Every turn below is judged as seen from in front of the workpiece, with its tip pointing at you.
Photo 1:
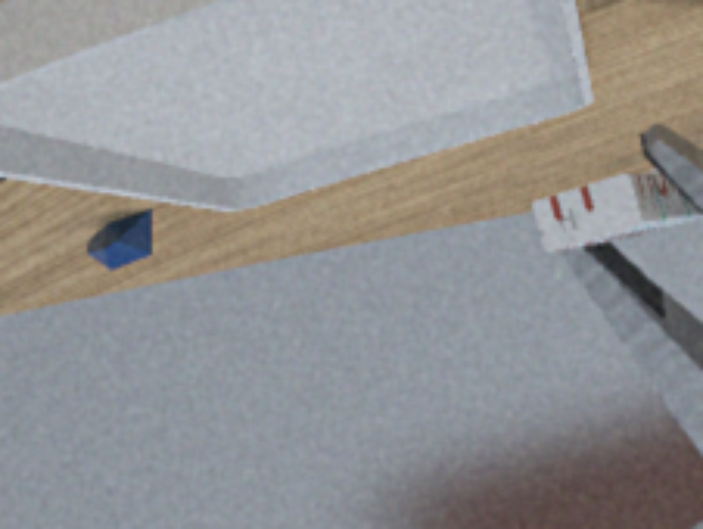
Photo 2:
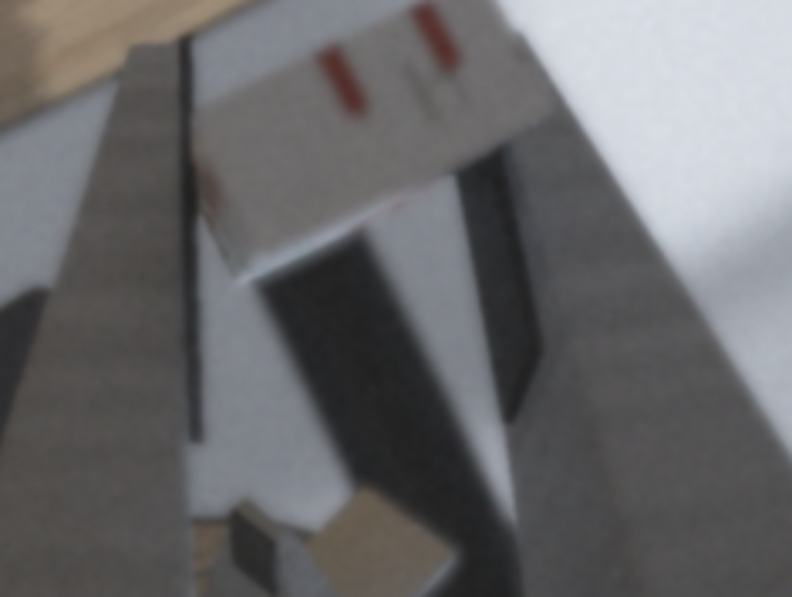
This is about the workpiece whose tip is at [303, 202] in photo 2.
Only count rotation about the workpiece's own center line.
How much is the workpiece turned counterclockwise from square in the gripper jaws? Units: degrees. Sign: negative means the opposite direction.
-24
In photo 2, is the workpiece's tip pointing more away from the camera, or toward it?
away
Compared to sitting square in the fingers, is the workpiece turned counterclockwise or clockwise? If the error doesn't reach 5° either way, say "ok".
clockwise
